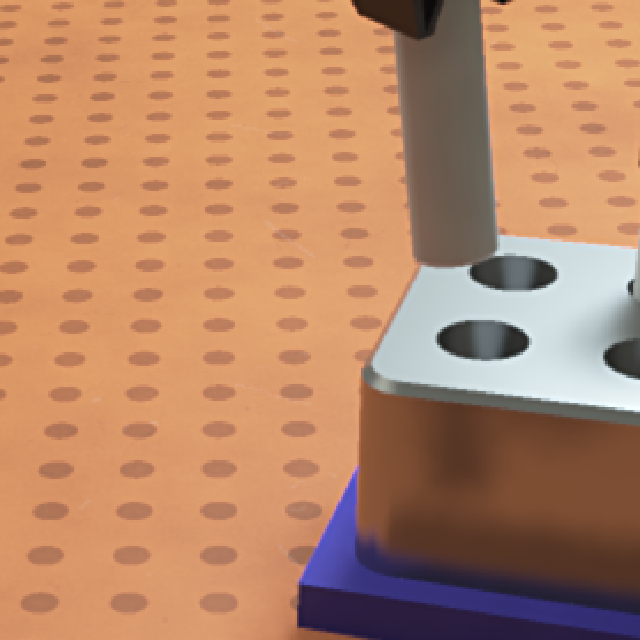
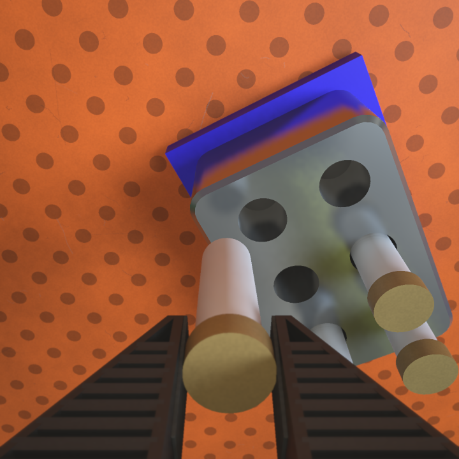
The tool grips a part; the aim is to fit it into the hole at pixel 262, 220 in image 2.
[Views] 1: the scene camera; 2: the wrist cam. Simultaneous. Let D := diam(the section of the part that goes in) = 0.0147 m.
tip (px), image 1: (455, 255)
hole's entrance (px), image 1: (483, 339)
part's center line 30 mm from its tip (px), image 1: (441, 84)
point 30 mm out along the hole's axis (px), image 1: (493, 185)
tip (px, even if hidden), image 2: (226, 259)
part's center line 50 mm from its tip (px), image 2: (229, 352)
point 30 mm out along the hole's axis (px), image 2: (270, 268)
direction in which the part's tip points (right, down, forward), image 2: [-0.02, -0.31, 0.95]
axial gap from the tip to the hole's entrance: 21.6 mm
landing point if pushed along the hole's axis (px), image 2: (226, 226)
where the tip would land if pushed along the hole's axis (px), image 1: (449, 367)
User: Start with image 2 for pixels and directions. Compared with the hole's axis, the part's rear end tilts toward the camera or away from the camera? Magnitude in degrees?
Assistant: toward, 9.8 degrees
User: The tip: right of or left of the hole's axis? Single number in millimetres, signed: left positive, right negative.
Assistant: 12.6
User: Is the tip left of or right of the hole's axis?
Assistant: left
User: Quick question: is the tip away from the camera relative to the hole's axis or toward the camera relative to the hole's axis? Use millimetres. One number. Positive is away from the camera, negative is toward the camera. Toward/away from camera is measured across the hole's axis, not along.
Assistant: 1.2
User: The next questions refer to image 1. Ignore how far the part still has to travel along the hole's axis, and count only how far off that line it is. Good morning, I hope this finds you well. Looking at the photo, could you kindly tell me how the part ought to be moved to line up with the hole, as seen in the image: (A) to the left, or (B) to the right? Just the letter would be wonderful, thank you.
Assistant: B
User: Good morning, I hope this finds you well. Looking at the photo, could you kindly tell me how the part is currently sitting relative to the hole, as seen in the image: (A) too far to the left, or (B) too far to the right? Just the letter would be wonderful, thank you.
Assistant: A
